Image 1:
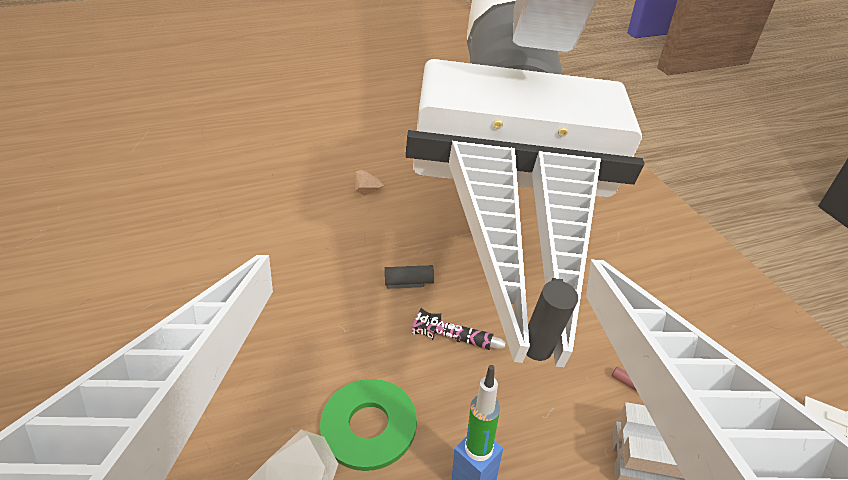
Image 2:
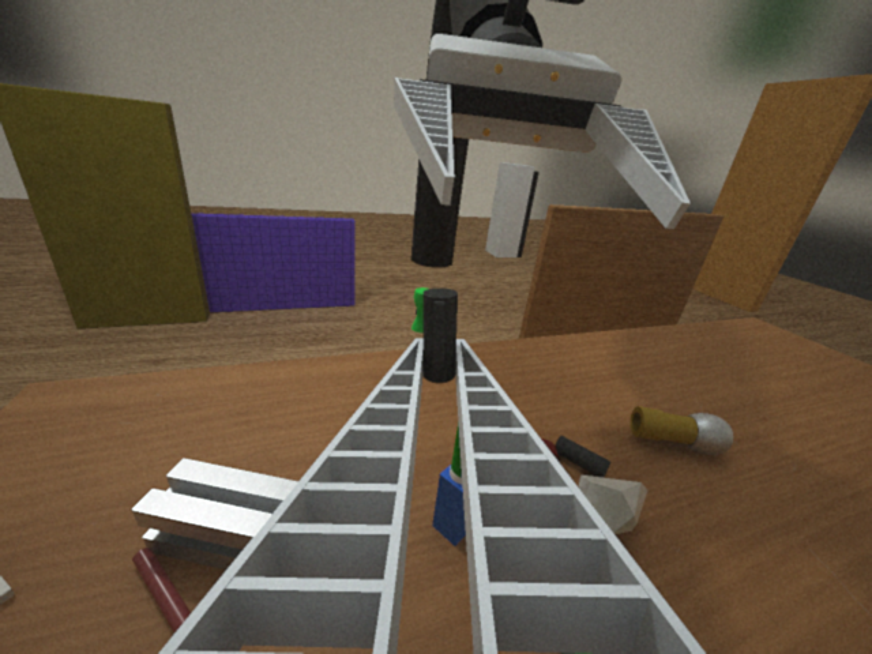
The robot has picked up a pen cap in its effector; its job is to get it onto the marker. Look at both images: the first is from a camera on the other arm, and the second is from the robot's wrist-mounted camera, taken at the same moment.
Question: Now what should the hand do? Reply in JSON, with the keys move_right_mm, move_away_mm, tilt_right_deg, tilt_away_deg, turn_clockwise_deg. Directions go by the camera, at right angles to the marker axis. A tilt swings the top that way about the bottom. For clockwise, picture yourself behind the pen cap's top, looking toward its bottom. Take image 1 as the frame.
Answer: {"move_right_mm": -15.6, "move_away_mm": -14.0, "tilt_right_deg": -6, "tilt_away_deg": 3, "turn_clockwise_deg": 0}
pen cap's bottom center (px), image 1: (536,347)
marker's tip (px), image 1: (491,367)
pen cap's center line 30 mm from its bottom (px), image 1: (557,301)
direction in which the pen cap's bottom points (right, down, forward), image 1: [-0.10, 0.69, 0.72]
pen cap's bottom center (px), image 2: (439,375)
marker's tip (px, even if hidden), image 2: (481,367)
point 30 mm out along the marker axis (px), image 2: (493,302)
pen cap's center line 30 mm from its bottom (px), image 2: (440,303)
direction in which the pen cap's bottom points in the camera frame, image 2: [-0.01, 0.93, 0.37]
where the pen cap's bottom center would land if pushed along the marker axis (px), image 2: (438,377)
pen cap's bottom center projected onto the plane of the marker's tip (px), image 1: (536,348)
